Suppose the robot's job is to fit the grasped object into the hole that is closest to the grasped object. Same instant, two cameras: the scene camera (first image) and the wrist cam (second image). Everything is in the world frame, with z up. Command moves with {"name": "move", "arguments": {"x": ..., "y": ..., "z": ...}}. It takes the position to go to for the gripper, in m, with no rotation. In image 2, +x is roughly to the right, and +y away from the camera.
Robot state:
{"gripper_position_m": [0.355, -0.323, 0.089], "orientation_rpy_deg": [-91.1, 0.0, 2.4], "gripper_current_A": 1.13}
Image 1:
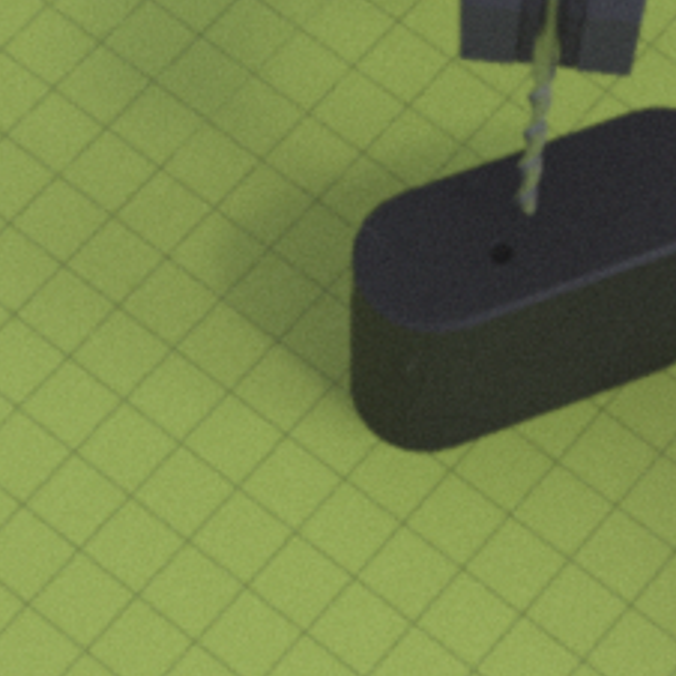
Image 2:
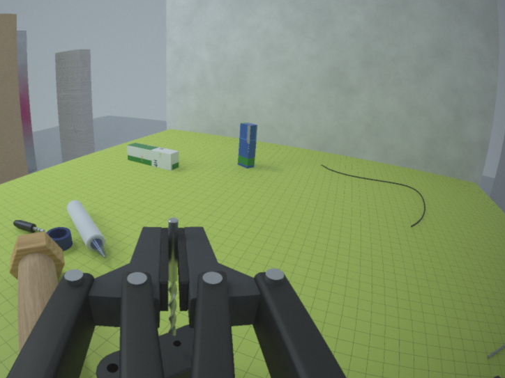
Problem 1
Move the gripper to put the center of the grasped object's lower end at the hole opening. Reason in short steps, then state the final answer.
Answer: Now at [0.355, -0.323, 0.089]
Move by [0.002, 0.002, -0.009]
x: 0.355 + 0.002 = 0.357
y: -0.323 + 0.002 = -0.321
z: 0.089 - 0.009 = 0.080
Final answer: {"name": "move", "arguments": {"x": 0.357, "y": -0.321, "z": 0.080}}
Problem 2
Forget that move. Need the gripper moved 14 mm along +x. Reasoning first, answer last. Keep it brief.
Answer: Now at [0.355, -0.323, 0.089]
Move by [0.014, 0.000, 0.000]
x: 0.355 + 0.014 = 0.369
y: -0.323 + 0.000 = -0.323
z: 0.089 + 0.000 = 0.089
Final answer: {"name": "move", "arguments": {"x": 0.369, "y": -0.323, "z": 0.089}}
